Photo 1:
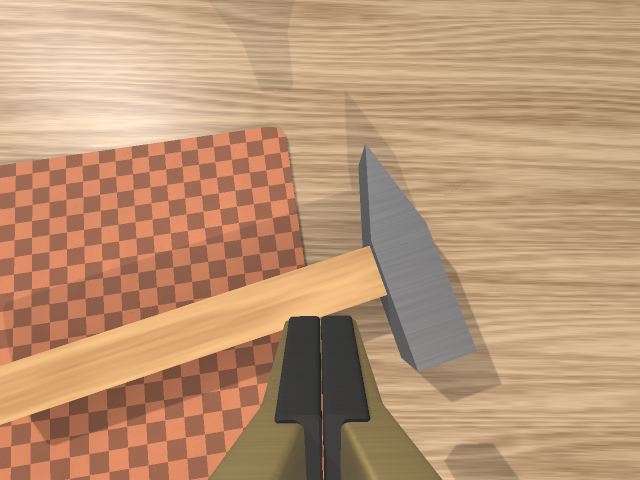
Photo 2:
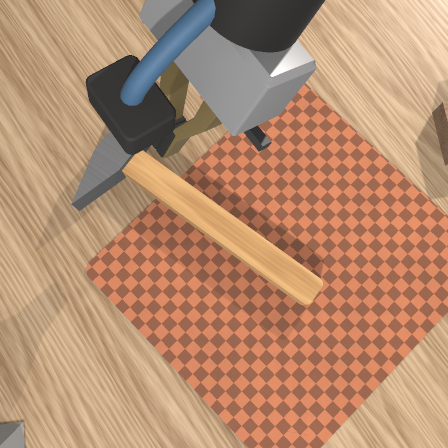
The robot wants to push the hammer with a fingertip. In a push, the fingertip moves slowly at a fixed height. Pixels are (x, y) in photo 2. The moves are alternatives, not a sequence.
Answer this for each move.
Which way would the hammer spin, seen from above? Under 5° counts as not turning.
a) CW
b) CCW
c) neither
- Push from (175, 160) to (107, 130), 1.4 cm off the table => b
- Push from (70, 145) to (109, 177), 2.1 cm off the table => b
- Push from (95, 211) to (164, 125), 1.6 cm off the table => b
